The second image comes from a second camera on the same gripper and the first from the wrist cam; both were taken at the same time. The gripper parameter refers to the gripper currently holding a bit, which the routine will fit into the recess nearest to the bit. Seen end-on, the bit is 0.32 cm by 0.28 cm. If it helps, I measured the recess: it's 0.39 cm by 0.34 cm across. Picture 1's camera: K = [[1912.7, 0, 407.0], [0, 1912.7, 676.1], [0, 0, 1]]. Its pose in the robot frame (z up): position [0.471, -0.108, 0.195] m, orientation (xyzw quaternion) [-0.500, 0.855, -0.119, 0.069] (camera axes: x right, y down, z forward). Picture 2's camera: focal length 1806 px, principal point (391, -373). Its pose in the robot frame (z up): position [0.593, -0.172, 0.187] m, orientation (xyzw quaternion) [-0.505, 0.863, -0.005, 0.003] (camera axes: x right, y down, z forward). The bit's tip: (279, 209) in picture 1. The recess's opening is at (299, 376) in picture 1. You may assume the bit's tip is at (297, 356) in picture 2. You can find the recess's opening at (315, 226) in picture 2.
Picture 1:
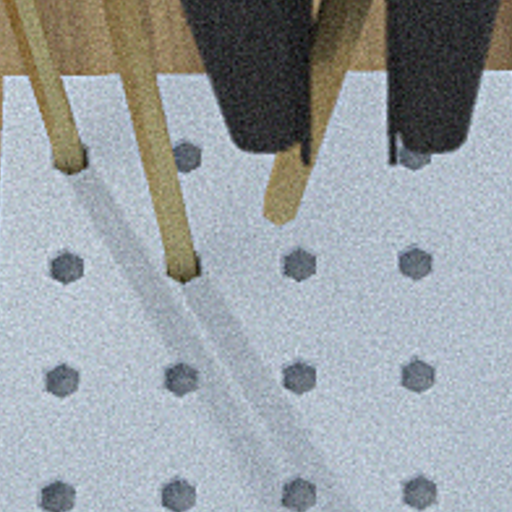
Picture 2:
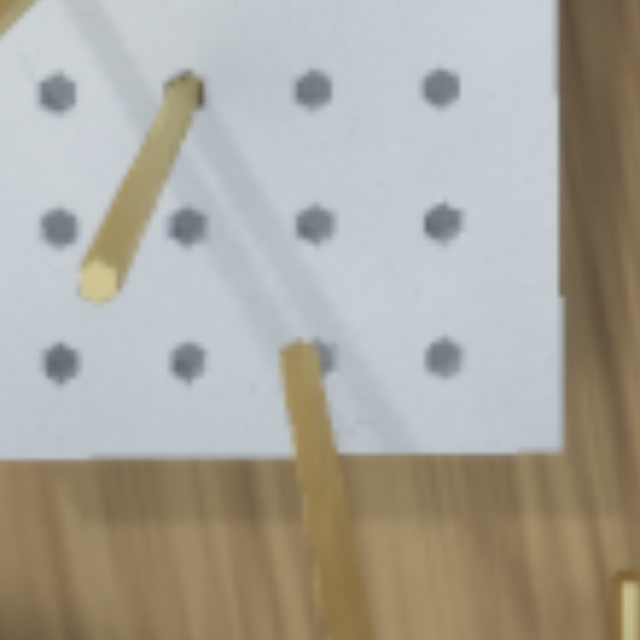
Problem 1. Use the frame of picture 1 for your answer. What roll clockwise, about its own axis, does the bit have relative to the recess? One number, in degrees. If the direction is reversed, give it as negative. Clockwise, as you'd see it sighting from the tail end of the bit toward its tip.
1

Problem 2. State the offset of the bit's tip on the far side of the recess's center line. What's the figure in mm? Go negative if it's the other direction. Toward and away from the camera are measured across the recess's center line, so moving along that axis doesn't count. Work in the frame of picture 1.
0.6

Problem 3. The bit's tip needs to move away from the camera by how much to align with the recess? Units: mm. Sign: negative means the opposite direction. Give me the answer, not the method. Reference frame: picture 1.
-0.6

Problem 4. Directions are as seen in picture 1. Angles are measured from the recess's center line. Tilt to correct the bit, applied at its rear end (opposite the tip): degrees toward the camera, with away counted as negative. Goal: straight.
-14°

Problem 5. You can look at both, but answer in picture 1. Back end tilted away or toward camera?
toward

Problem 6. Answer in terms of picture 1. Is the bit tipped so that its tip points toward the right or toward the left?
Its tip points toward the left.
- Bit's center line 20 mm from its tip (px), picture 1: (303, 132)
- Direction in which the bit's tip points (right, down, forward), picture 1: [-0.16, 0.05, 0.99]
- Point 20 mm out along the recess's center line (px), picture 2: (305, 303)
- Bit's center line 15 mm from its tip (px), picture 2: (321, 486)
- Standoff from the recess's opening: 32.8 mm
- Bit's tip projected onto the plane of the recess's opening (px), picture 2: (315, 220)
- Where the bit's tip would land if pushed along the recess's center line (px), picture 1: (299, 371)
